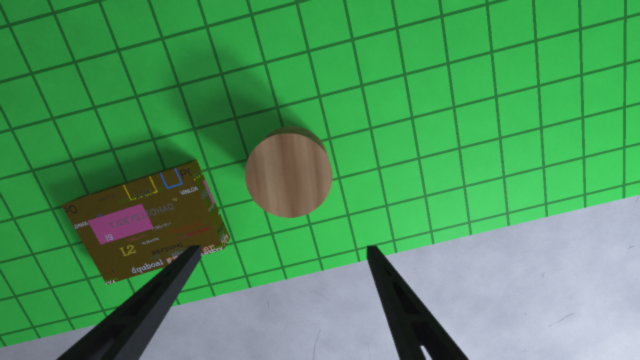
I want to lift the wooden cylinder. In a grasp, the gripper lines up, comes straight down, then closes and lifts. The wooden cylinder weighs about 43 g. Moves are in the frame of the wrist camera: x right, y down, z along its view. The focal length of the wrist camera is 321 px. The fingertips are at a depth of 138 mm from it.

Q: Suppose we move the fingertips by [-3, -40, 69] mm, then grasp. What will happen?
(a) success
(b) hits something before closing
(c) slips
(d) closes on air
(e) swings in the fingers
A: a

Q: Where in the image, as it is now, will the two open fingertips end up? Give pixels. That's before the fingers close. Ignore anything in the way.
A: [236, 165] and [346, 166]

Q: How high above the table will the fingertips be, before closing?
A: 9 mm

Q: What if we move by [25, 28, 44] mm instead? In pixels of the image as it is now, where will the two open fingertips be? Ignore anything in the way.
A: [273, 283] and [398, 282]

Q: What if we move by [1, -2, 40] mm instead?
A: [230, 231] and [358, 231]

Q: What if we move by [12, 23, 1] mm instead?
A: [230, 304] and [394, 304]

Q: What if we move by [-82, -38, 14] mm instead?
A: [38, 162] and [191, 164]

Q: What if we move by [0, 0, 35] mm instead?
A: [225, 236] and [357, 237]

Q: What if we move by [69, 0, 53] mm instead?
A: [351, 231] and [468, 232]
